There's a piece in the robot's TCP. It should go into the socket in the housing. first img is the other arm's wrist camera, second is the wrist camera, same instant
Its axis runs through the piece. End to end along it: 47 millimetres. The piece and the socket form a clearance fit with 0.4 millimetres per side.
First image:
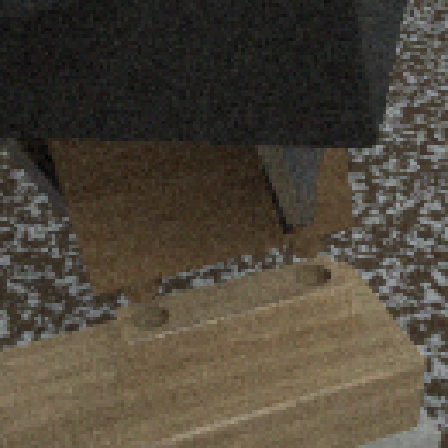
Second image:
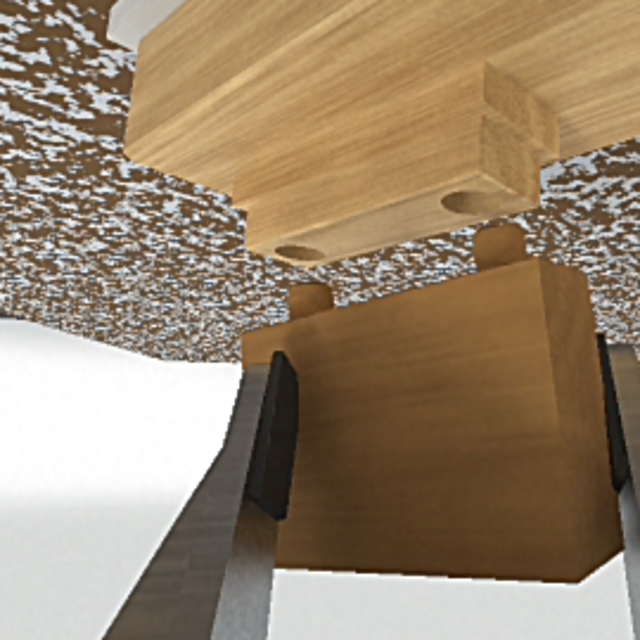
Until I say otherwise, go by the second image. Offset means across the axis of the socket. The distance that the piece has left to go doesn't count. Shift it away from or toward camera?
Toward
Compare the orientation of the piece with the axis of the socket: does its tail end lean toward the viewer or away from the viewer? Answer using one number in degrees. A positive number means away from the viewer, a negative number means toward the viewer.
2.1
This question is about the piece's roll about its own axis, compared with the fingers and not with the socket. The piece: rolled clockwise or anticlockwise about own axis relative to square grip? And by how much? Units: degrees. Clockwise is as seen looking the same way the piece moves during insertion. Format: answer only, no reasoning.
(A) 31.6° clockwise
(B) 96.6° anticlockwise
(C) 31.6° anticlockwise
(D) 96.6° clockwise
C
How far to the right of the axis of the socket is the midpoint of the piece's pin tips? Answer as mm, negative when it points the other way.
3.2
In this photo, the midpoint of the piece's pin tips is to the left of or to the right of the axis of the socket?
Right
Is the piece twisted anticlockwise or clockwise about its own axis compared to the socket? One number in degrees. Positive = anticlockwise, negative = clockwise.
-5.3
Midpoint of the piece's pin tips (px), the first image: (226, 273)
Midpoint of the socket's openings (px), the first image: (234, 295)
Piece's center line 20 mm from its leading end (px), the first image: (209, 195)
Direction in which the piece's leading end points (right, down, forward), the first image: [0.15, 0.85, 0.51]
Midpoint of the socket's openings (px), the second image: (375, 231)
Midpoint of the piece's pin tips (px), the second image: (394, 260)
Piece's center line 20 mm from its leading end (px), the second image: (406, 384)
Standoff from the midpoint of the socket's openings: 3.9 mm
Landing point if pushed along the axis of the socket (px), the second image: (395, 238)
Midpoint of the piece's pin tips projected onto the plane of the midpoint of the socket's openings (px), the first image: (227, 286)
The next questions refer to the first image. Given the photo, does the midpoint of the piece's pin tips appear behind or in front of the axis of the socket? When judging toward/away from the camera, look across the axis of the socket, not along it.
Behind
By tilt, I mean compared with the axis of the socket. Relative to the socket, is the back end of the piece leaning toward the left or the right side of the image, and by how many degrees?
Toward the left side, 5.9 degrees
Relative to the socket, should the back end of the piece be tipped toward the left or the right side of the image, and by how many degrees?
Toward the right side, 5.9 degrees
